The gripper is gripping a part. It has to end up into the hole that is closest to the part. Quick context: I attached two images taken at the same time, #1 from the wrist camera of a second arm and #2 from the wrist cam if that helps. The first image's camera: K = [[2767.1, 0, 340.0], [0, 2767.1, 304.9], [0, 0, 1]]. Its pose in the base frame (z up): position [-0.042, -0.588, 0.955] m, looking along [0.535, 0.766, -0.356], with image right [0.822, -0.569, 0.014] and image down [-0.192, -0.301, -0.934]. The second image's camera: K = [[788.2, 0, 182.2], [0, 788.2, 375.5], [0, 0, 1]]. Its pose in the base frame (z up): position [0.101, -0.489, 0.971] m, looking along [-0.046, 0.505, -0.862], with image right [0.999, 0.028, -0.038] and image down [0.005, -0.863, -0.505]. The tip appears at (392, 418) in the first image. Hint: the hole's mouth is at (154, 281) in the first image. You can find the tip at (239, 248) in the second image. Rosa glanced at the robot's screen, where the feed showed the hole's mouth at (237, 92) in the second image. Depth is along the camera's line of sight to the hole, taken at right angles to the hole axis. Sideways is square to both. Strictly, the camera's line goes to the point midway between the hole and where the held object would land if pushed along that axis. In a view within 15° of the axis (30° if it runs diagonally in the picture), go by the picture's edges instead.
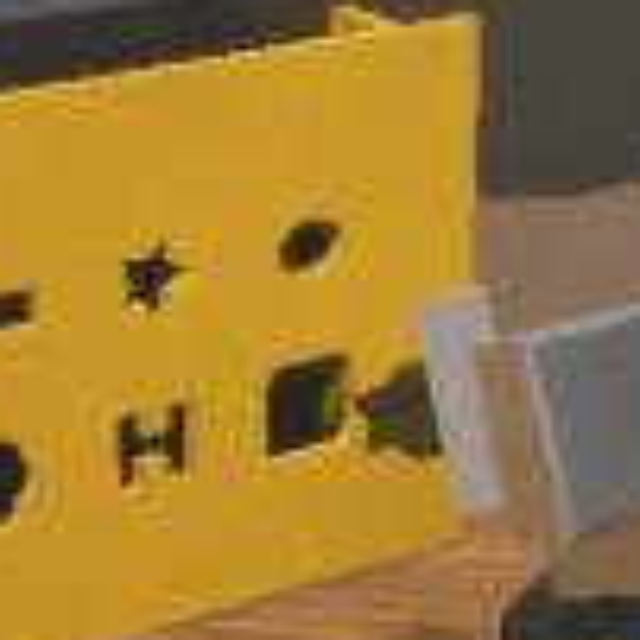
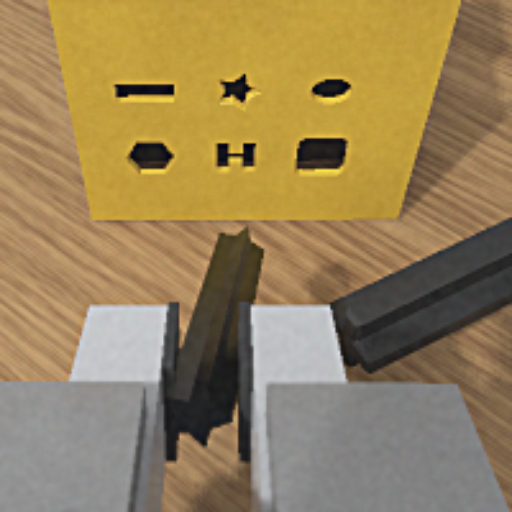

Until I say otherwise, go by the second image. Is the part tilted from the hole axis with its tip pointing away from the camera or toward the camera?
Away
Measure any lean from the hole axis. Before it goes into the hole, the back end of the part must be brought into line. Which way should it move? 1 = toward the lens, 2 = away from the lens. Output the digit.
2
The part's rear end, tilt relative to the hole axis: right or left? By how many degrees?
Left, 6°
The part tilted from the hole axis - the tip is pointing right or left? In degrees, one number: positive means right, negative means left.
6
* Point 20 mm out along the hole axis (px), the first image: (253, 338)
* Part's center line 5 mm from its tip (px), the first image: (414, 411)
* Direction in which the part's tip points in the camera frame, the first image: [-0.41, 0.16, 0.90]
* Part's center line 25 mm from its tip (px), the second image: (225, 302)
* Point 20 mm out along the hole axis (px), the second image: (238, 156)
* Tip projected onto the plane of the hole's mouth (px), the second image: (237, 92)
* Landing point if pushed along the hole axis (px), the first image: (154, 282)
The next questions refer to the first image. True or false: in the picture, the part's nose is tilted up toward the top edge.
False
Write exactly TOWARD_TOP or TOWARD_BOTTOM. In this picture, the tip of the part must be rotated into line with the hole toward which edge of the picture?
TOWARD_TOP
